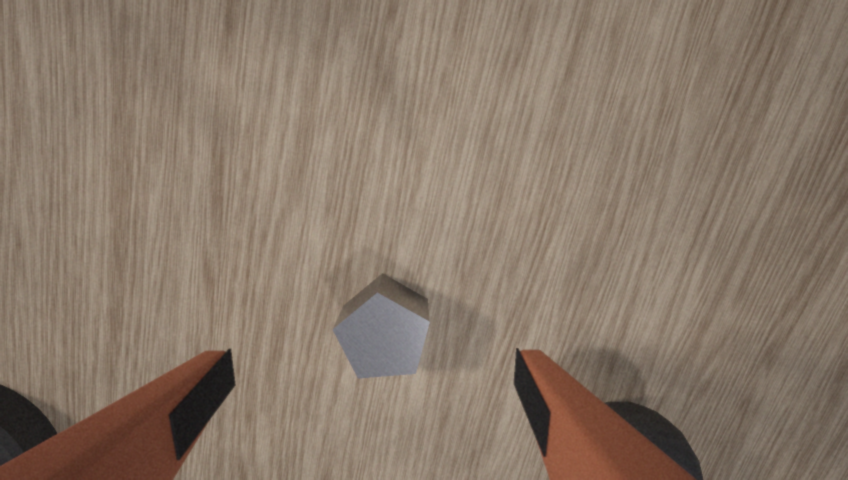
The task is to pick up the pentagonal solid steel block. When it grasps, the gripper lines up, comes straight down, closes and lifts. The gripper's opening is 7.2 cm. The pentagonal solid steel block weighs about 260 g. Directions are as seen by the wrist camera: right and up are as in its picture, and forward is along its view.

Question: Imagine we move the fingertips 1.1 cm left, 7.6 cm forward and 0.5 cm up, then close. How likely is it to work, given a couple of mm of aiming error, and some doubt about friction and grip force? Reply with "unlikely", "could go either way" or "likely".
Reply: unlikely

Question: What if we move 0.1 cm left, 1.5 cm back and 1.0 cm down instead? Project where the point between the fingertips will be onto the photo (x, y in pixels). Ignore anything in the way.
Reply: [359, 435]

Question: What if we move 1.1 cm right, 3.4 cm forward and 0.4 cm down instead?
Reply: [420, 346]

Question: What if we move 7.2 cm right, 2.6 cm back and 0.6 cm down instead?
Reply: [740, 442]

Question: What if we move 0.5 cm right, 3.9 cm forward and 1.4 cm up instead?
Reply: [402, 292]

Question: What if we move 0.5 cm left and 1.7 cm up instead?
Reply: [354, 301]

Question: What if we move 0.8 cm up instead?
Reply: [375, 336]

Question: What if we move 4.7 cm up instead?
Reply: [375, 184]

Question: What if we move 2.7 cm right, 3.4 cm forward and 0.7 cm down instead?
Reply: [466, 352]
